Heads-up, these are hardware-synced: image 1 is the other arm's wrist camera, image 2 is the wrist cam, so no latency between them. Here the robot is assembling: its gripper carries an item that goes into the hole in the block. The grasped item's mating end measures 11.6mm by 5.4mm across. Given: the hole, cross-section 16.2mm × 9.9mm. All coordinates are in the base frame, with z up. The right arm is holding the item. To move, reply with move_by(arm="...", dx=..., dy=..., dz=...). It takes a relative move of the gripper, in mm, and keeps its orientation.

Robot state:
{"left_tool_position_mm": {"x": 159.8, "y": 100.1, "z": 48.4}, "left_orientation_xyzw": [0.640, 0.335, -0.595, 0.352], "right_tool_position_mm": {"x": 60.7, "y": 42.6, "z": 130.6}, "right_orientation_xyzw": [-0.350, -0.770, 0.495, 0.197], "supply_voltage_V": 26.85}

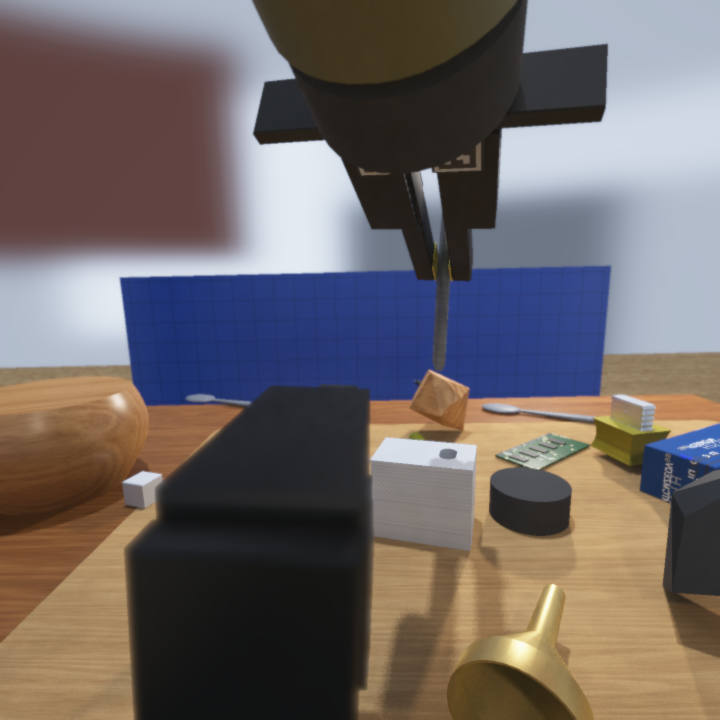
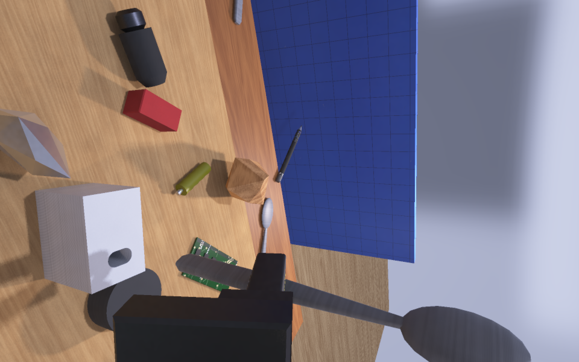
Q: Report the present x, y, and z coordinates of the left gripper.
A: {"x": 159.8, "y": 100.1, "z": 48.4}
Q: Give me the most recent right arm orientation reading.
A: [-0.350, -0.770, 0.495, 0.197]
